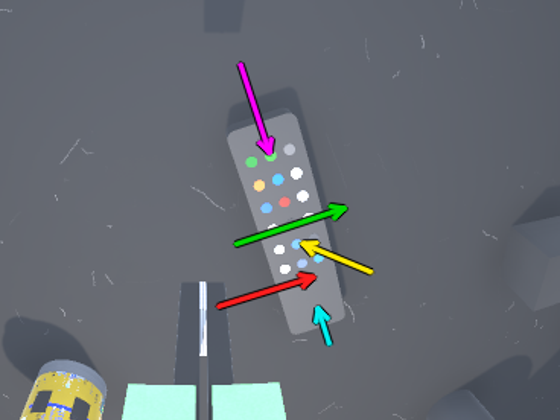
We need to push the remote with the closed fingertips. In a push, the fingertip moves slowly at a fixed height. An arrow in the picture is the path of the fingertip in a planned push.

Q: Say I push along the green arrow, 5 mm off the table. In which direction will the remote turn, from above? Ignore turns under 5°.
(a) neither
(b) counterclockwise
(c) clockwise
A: c
